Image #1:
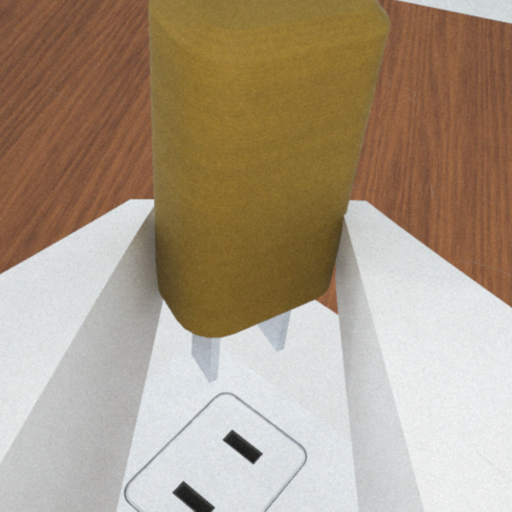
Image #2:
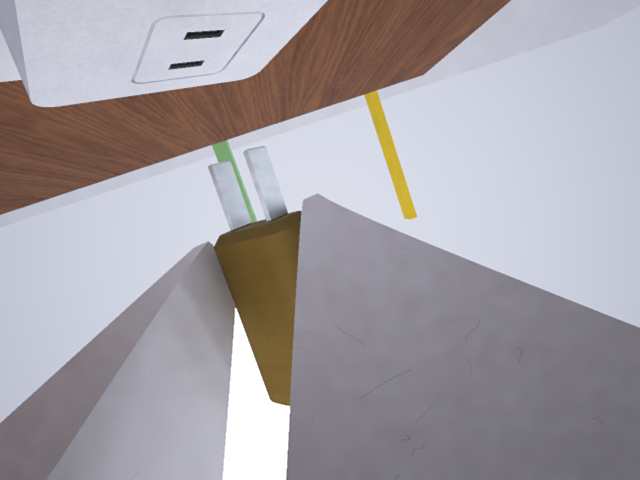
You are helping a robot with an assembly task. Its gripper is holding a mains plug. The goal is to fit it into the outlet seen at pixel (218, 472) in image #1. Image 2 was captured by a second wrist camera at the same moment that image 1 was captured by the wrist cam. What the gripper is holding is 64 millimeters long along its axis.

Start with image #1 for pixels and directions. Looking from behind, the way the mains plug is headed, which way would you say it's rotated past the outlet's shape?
Clockwise.

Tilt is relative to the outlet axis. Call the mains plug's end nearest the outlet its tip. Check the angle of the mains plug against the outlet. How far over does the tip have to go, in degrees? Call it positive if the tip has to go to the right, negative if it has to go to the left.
+2°

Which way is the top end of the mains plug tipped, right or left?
It's tipped right.

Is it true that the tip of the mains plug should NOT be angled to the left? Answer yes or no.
yes

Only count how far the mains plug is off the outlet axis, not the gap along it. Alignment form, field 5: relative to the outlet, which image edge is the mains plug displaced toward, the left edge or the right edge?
Right edge

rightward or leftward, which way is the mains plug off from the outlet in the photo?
rightward

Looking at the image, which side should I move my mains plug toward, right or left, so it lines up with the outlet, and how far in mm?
Left, 3 mm

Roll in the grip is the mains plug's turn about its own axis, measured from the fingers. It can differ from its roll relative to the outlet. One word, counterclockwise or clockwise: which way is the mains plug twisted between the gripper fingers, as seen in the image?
counterclockwise

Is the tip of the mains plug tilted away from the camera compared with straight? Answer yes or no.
no

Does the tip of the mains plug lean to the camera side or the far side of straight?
It leans to the camera side, by 2°.

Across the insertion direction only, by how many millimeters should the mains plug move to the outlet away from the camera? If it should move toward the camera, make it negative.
-12 mm
